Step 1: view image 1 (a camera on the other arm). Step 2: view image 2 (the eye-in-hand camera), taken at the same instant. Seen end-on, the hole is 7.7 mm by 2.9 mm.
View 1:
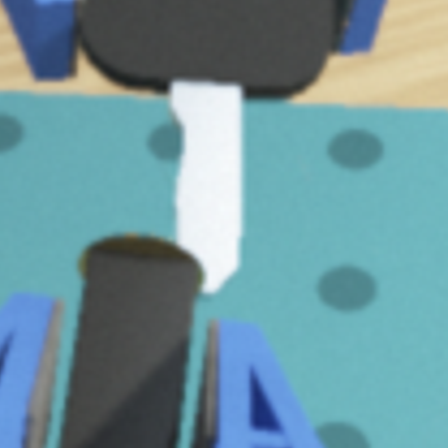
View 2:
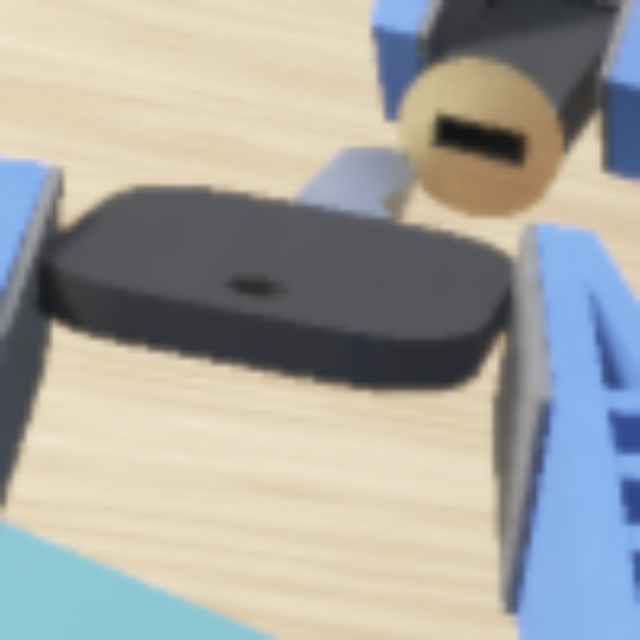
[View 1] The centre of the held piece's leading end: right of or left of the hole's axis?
Right
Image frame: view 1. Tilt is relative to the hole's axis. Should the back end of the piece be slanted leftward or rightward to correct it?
It should be slanted rightward.
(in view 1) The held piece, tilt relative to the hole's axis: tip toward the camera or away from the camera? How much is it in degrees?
Away, 11 deg
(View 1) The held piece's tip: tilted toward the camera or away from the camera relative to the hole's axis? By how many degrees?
Away, 11 deg
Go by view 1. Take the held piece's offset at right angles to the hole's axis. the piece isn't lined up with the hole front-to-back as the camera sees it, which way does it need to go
forward, toward the camera
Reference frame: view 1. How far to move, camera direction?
3.6 mm toward the camera.
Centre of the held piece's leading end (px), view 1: (201, 295)
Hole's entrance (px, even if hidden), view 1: (142, 272)
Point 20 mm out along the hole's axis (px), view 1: (162, 118)
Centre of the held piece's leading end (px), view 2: (394, 164)
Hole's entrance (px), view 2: (479, 139)
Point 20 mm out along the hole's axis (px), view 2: (401, 240)
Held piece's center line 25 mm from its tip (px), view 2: (327, 236)
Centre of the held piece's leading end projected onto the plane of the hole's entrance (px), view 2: (396, 162)
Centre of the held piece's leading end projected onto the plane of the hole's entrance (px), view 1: (200, 299)
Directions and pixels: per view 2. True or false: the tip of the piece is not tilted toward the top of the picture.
True
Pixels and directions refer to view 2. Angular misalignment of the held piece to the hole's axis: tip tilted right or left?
Left
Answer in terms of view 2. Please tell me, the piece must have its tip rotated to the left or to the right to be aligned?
To the right.
